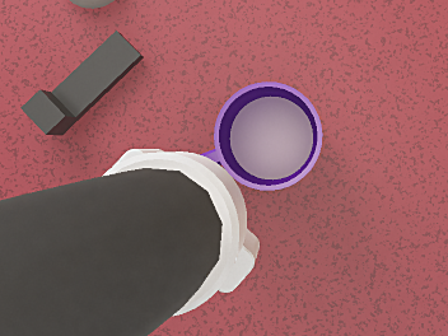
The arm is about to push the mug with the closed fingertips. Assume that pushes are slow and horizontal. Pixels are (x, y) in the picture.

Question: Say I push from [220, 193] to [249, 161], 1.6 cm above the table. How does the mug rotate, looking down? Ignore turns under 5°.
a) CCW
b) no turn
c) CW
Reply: b
